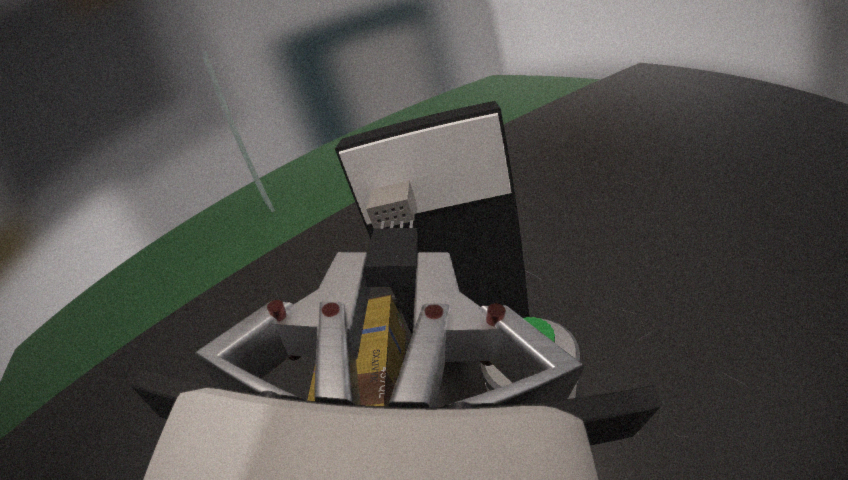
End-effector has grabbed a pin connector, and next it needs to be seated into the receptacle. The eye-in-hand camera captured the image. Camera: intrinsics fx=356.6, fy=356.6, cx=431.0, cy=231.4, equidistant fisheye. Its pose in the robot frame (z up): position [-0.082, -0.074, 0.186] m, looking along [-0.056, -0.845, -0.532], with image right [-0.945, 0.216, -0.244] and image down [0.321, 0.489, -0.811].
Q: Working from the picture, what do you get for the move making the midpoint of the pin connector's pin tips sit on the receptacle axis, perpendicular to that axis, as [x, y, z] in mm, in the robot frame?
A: [3.8, -0.9, 0.2]
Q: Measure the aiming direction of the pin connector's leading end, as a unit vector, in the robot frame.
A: [-0.18, -0.98, -0.09]
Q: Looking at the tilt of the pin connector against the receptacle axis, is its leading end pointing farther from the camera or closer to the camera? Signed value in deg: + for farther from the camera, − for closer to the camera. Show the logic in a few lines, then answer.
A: Leading end at (397, 226)
30 mm back along its center line: (391, 270)
If it were straight, that would be at (390, 279)
The difference has a component of 7.9 px closer to the camera
At about 2.5 px/mm, that's 7.9 / 2.5 = 3.2 mm
Its rear end leans asin(3.2 / 30) = 6° that way, so its leading end points farther from the camera
=> +6
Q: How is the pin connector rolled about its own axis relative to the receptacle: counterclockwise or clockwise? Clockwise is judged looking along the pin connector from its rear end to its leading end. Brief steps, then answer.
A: Across its leading end, its midline runs from (382, 226) to (413, 226)
Matched to the receptacle, that would run from (383, 229) to (412, 222)
So it's rolled about 14° clockwise
=> Clockwise
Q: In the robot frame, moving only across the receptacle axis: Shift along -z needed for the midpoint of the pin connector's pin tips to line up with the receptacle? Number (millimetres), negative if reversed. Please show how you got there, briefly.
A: Move right ≈ -3.6 mm, along [-0.88, 0.20, -0.43]
Move farther from the camera ≈ 1.5 mm, along [0.42, -0.10, -0.90]
z: -3.6 × -0.43 + 1.5 × -0.9 = 0.2 mm
=> -0.2
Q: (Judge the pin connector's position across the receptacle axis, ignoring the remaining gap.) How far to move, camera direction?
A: 1.5 mm away from the camera.
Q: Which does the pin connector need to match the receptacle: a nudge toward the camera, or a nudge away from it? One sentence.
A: It needs a nudge away from the camera.
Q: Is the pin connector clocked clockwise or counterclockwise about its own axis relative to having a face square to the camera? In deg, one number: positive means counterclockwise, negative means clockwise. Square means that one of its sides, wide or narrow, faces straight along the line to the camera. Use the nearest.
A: +10
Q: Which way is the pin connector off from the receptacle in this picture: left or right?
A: right
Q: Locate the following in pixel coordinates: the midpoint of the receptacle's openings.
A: (390, 214)
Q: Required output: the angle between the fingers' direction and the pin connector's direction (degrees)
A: 6
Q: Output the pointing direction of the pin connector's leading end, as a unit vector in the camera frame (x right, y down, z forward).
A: [-0.02, -0.46, 0.89]
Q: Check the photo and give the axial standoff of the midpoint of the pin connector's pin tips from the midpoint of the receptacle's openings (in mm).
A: 9.6
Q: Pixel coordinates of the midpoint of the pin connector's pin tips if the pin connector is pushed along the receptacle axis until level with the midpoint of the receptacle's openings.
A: (399, 213)
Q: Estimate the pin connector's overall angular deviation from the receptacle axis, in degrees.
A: 6
